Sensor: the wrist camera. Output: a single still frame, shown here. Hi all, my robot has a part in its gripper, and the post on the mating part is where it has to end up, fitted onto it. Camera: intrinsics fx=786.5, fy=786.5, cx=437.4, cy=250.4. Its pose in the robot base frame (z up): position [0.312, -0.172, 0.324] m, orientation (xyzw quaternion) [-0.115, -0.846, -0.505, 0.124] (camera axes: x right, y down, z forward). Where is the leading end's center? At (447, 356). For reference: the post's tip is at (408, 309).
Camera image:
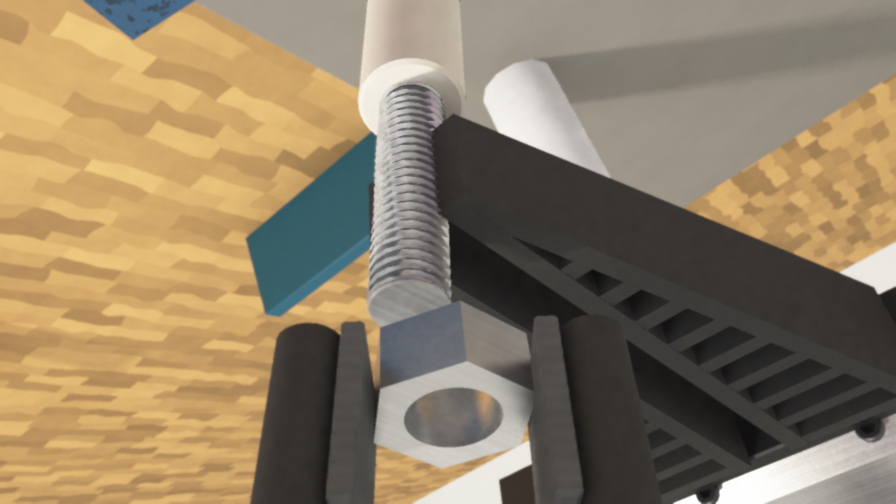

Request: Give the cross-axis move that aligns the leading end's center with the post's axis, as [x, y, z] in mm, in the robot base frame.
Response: [3.8, -2.4, -1.9]
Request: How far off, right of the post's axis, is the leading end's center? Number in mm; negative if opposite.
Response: 4.4
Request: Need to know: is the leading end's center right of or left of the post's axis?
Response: right
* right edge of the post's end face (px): (450, 309)
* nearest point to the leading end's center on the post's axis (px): (408, 345)
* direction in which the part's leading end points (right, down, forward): [-0.06, -0.67, 0.74]
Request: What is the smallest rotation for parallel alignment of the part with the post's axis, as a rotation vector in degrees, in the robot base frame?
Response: [-4, 3, 2]
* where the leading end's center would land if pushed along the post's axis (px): (447, 320)
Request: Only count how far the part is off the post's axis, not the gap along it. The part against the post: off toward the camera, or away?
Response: away
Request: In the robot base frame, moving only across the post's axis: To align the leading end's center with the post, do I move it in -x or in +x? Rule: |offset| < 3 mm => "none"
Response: +x
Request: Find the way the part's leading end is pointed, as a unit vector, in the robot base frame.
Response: [-0.23, 0.34, -0.91]
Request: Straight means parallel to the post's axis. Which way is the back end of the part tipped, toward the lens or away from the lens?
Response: Toward the lens
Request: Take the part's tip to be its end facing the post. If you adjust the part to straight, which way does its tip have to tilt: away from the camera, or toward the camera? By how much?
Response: Toward the camera, 4 degrees
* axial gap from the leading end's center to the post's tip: 5.1 mm
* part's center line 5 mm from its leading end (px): (451, 391)
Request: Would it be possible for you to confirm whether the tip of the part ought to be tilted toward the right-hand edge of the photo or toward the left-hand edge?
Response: It ought to be tilted toward the right-hand edge.
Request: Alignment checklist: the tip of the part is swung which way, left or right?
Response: left
